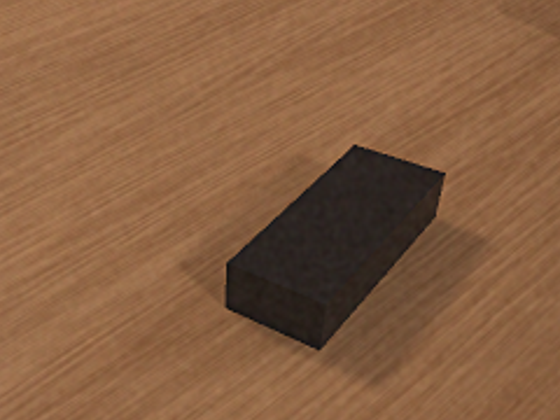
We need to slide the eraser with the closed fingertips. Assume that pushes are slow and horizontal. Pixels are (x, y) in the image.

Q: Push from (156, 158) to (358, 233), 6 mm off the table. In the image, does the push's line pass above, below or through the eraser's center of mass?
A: Above it

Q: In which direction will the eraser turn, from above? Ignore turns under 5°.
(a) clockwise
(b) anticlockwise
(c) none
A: a
